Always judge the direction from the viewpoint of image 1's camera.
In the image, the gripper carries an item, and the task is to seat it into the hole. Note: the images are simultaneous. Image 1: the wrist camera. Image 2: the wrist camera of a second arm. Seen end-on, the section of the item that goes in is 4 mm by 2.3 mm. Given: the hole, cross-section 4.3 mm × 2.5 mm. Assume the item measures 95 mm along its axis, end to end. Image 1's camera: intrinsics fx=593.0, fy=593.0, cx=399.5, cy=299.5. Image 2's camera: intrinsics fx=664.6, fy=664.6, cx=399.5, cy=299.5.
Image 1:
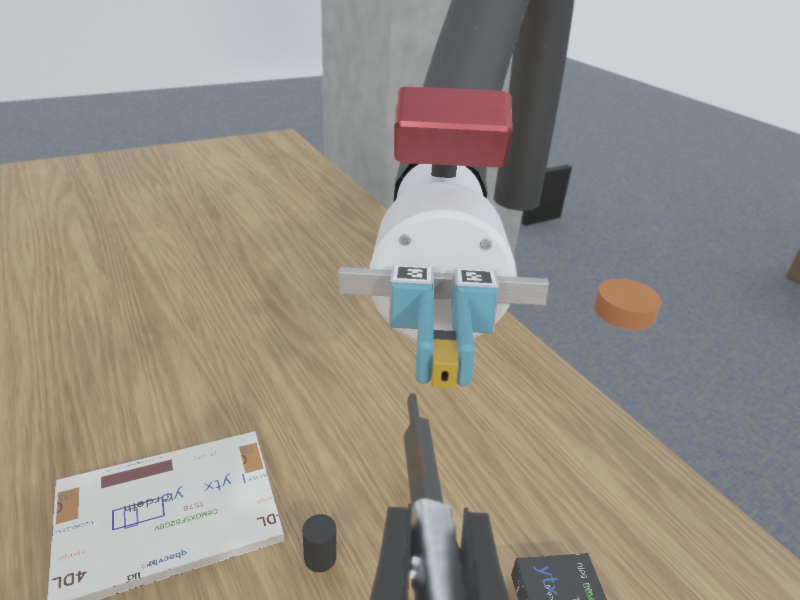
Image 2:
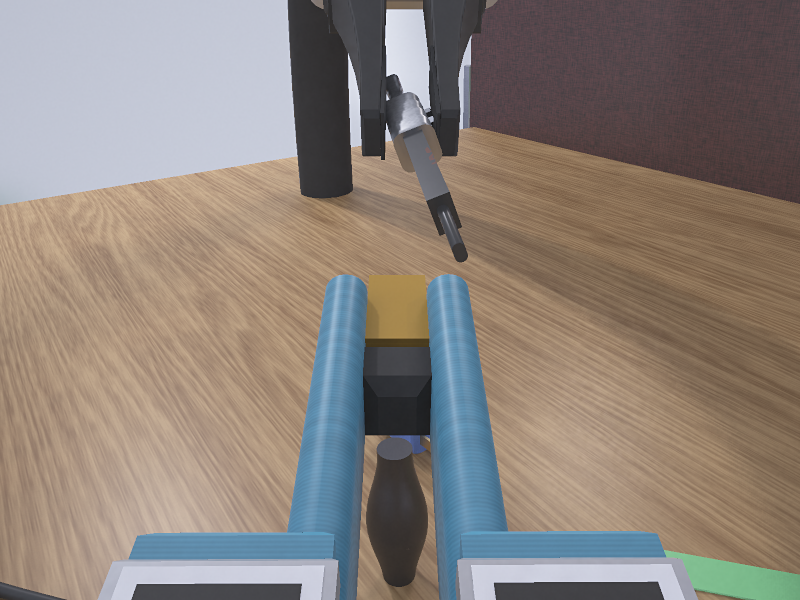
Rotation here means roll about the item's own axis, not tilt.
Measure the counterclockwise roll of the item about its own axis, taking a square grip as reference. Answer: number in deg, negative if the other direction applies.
-20
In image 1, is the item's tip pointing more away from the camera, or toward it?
away
